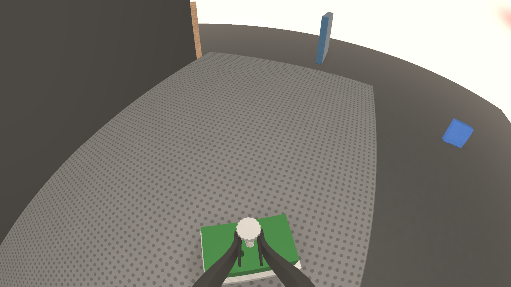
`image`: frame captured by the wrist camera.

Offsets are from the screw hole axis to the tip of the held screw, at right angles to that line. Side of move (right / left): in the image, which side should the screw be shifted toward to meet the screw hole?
Left
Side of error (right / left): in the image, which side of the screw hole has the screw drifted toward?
Right
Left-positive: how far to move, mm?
11.2 mm
